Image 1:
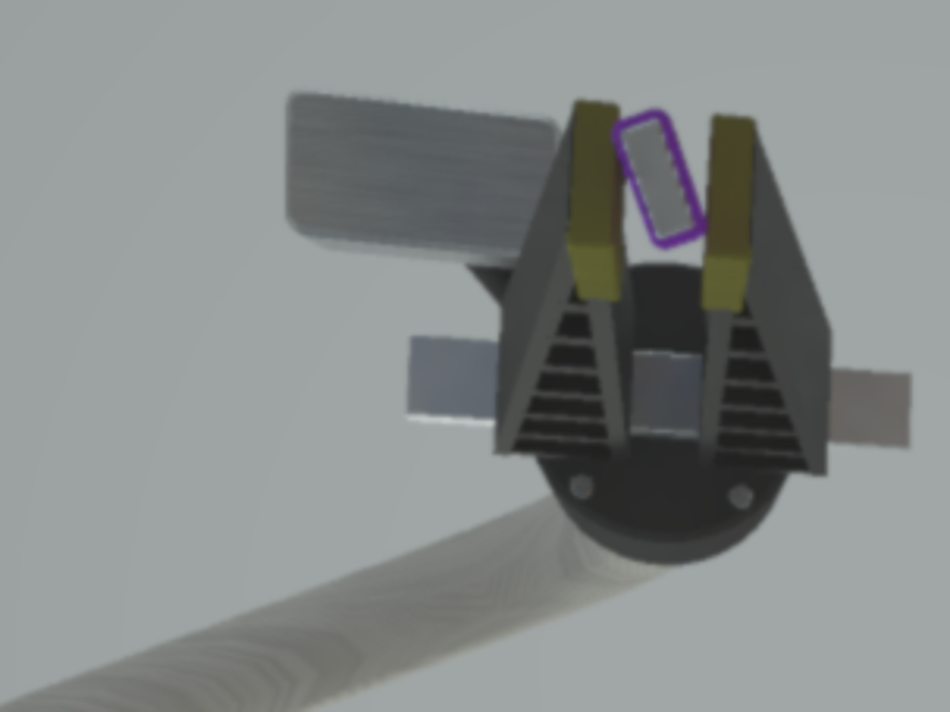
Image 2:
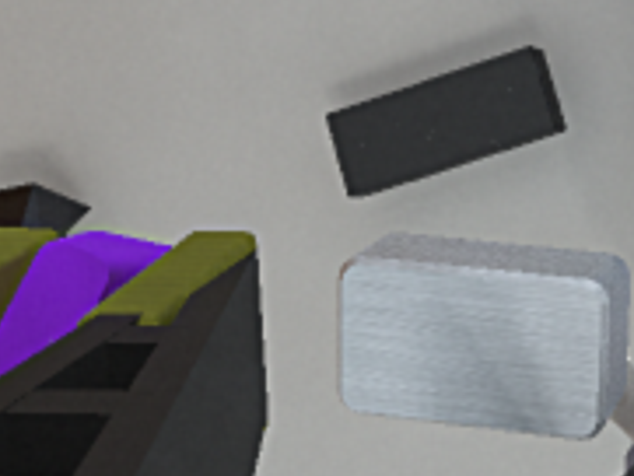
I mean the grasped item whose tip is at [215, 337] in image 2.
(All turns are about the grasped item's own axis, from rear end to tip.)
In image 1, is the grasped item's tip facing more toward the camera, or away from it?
toward

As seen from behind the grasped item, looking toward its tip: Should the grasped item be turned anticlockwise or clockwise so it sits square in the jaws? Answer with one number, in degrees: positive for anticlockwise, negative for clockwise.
23

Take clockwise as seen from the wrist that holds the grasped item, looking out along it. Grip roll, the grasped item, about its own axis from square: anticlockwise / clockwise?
clockwise
